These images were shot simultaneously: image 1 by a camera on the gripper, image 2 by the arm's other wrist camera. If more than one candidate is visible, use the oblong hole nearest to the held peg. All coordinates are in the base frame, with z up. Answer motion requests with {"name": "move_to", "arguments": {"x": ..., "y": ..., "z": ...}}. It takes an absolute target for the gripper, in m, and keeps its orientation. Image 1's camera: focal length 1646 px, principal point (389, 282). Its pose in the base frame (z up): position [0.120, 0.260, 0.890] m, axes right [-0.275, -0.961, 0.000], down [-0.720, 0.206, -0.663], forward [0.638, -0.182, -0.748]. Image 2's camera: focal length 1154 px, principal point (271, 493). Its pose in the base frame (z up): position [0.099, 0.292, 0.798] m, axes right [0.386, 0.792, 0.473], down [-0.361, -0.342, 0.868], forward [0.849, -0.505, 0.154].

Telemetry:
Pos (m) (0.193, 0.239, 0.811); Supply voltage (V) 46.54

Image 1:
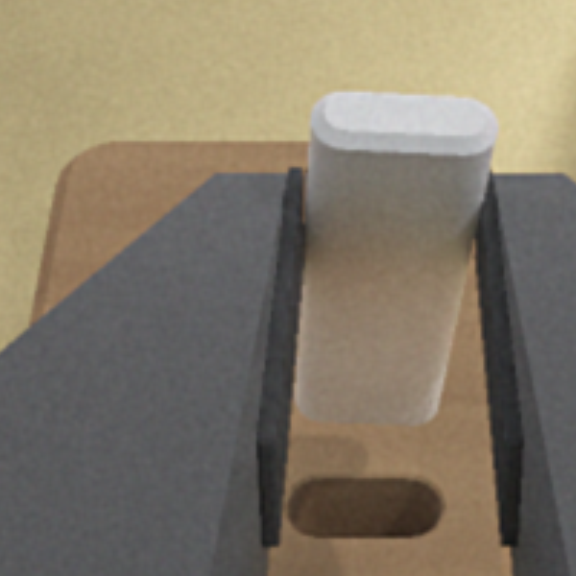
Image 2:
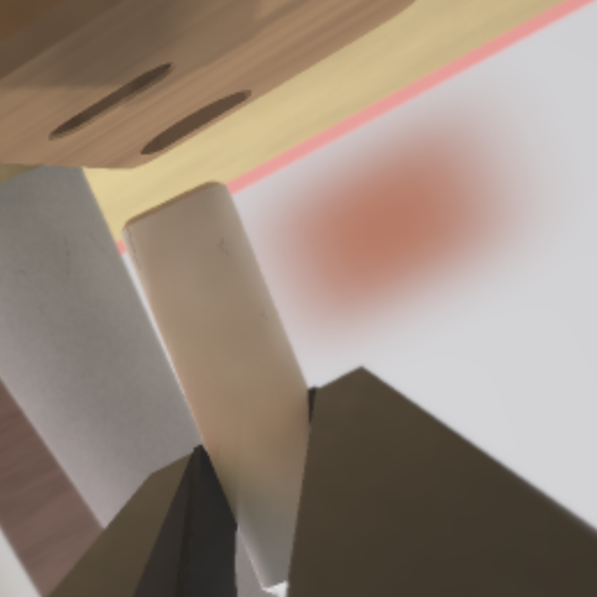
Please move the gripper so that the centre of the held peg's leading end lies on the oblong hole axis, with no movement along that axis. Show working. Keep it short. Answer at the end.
Now at (0.193, 0.239, 0.811)
Move by (-0.003, 0.001, 0.000)
x: 0.193 - 0.003 = 0.190
y: 0.239 + 0.001 = 0.240
z: 0.811 + 0.000 = 0.811
Answer: {"name": "move_to", "arguments": {"x": 0.190, "y": 0.240, "z": 0.811}}
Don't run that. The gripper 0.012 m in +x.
{"name": "move_to", "arguments": {"x": 0.205, "y": 0.239, "z": 0.811}}
